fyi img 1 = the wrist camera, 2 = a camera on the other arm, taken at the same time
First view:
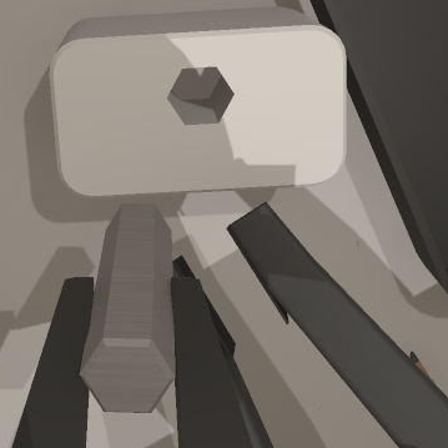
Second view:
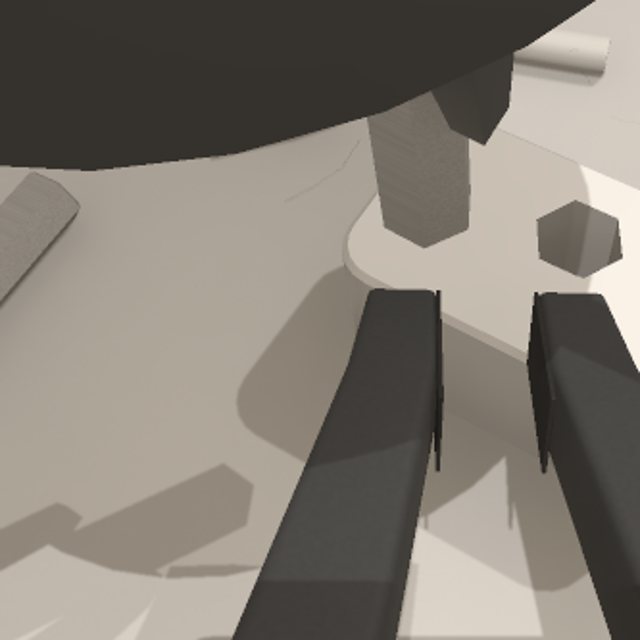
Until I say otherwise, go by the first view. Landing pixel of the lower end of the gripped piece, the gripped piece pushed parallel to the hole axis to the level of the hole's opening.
(138, 186)

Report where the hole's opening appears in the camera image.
(200, 96)

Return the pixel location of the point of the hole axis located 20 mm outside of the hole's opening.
(209, 120)

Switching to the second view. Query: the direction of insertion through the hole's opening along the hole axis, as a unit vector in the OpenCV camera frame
[0.00, 0.55, 0.83]

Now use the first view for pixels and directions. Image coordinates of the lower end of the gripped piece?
(138, 228)

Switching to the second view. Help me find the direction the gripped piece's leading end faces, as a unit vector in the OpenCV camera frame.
[0.04, 0.57, 0.82]

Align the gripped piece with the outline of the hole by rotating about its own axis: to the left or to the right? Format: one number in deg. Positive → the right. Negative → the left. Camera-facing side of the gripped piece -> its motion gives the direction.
4

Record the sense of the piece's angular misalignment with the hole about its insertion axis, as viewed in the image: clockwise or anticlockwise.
clockwise

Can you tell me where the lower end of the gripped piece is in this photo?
(428, 212)

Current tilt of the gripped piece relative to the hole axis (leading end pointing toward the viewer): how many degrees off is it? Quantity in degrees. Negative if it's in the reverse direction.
1

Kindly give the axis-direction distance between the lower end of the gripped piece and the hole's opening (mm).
23.3

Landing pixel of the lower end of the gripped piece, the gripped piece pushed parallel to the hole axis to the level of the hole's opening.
(431, 294)

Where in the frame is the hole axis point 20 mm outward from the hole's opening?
(592, 166)

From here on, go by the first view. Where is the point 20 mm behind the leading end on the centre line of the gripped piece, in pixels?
(134, 277)

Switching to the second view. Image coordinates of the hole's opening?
(579, 238)

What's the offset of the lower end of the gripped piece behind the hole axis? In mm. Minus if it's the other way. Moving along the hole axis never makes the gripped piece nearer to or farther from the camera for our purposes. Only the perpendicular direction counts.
-13.4

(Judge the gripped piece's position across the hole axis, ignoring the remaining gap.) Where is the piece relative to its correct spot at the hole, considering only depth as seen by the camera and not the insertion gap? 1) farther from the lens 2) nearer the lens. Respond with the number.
2

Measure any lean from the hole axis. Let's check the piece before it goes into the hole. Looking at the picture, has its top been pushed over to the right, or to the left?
Left

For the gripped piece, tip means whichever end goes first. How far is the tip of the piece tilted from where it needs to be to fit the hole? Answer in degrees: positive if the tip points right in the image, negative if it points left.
+2°
